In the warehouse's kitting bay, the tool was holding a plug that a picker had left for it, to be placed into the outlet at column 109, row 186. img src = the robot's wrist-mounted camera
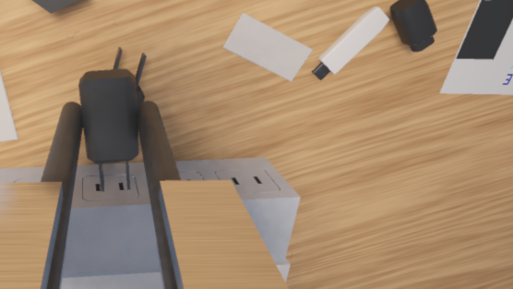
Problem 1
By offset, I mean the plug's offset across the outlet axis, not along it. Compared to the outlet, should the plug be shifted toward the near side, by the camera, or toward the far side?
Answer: Toward the far side, 16 mm.
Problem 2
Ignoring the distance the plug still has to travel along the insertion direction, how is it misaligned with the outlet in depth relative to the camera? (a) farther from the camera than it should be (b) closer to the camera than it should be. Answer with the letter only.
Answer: b
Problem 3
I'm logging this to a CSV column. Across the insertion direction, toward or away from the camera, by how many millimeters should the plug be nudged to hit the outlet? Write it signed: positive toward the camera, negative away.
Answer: -16
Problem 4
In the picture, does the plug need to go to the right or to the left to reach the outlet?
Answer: It needs to go to the left.
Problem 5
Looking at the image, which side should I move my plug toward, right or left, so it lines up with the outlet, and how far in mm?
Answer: Left, 3 mm
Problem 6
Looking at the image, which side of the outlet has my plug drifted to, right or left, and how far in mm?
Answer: Right, 3 mm
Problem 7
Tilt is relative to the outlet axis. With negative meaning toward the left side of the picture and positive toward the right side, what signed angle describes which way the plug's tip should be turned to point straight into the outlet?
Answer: -4°
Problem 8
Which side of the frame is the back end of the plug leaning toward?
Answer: Left
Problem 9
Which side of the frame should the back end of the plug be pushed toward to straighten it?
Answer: Right
